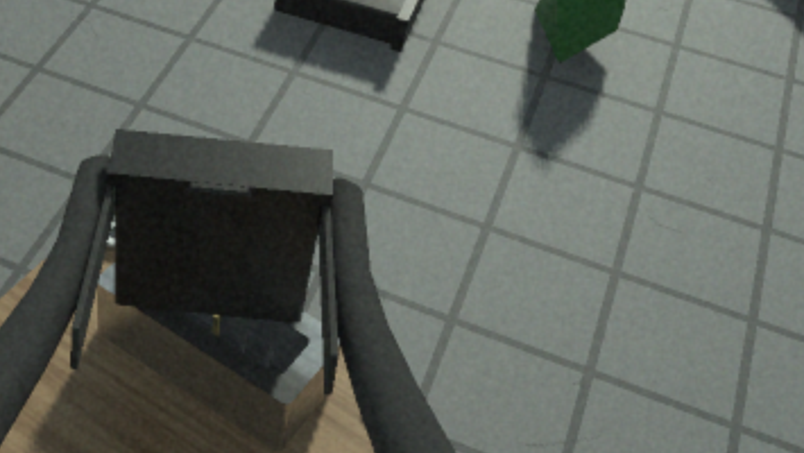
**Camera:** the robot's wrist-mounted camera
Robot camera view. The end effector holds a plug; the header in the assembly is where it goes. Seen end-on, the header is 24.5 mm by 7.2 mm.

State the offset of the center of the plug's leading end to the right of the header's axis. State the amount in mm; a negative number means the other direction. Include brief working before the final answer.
Bottom at (209, 294), header at (217, 308)
Gap along the axis ≈ 1.0 mm
Pushed straight in, it lands at (208, 299)
Its miss has a component of 10.1 px to the left
Scale that way ≈ 7.74 px/mm
Offset = 10.1 / 7.74 = 1.3 mm
=> -1.3
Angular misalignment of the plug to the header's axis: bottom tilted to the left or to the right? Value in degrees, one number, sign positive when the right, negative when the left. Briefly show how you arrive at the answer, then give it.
Bottom at (209, 294)
20 mm back along its center line: (219, 189)
If it were straight, that would be at (219, 189)
The difference has a component of 0.0 px to the left
At about 8.53 px/mm, that's 0.0 / 8.53 = 0.0 mm
Its back end leans asin(0.0 / 20) = 0° that way
=> 0
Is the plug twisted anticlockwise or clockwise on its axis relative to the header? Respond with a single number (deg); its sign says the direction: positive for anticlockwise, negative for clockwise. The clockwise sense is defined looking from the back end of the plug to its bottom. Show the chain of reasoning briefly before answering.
Across its bottom, its midline runs from (116, 285) to (301, 304)
Matched to the header, that would run from (136, 249) to (286, 342)
So it's rolled about 32° anticlockwise
=> 32
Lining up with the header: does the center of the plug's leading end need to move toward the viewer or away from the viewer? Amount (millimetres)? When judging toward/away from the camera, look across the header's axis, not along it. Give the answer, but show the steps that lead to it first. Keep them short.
Bottom at (209, 294), header at (217, 308)
Gap along the axis ≈ 1.0 mm
Pushed straight in, it lands at (208, 299)
Its miss has a component of 8.0 px away from the viewer
Scale that way ≈ 6.14 px/mm
Offset = 8.0 / 6.14 = 1.3 mm
=> toward, 1.3 mm
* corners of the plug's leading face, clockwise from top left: (120, 265), (302, 284), (301, 325), (113, 306)
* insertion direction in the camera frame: [-0.05, 0.70, 0.71]
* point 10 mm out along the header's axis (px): (223, 258)
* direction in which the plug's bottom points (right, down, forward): [-0.05, 0.70, 0.71]
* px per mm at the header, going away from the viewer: 6.2
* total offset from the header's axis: 1.9 mm
